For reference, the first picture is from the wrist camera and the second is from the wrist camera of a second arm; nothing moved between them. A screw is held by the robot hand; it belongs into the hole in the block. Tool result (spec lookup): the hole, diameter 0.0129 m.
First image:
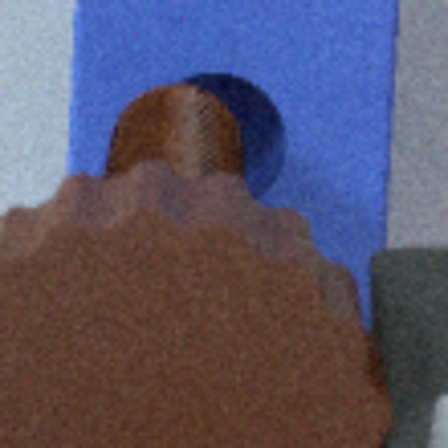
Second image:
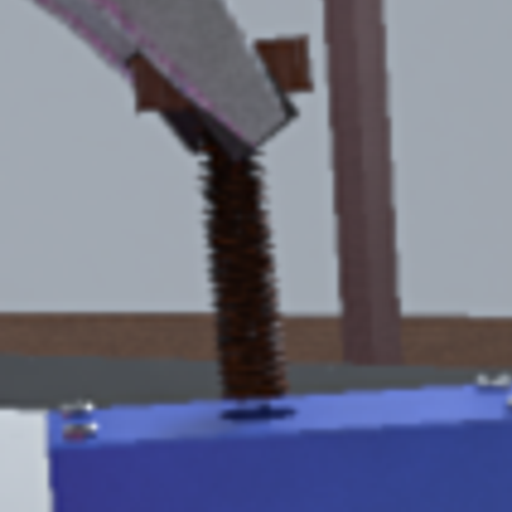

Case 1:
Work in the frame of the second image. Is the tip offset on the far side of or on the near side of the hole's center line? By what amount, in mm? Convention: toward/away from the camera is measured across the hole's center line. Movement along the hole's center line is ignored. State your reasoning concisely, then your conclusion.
The second image: tip at [255, 397], hole at [257, 413]
The first image: tip at [176, 146], hole at [214, 143]
Let g be the gap along the axis, d the offset away from the second image's camera, and s the offset to the right in the second image
s ≈ -0.2 mm
In the second image it looks 2.8 mm out along the axis: 0.98 g + 0.2 d = 2.8
In the first image it looks -3.4 mm across the axis (right is positive): -0.98 d + 0.18 s = -3.4
Solving: g = 2.2 mm, d = 3.4 mm
So: far side, 3.4 mm

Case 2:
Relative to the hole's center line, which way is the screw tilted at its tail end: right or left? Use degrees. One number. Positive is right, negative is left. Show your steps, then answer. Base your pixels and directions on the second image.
Tip at [255, 397]
30 mm back along its center line: [236, 218]
If it were straight, that would be at [244, 217]
The difference has a component of 7.9 px left
At about 6.2 px/mm, that's 7.9 / 6.2 = 1.3 mm
Its tail end leans asin(1.3 / 30) = 2° that way, so its tip points right
So: -2

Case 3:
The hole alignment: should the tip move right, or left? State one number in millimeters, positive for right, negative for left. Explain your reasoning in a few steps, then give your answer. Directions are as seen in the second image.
Tip at [255, 397], hole at [257, 413]
Gap along the axis ≈ 2.1 mm
Pushed straight in, it lands at [256, 409]
Its miss has a component of 1.3 px left
Scale that way ≈ 6.18 px/mm
Offset = 1.3 / 6.18 = 0.2 mm
So: 0.2

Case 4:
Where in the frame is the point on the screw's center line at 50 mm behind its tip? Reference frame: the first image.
[151, 389]

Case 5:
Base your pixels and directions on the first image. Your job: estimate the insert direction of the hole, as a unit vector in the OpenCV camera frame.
[-0.01, -0.07, 1.00]

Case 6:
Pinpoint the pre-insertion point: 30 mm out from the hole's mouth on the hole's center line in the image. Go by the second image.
[246, 232]

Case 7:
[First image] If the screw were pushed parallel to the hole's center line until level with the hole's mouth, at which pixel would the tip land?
[176, 139]
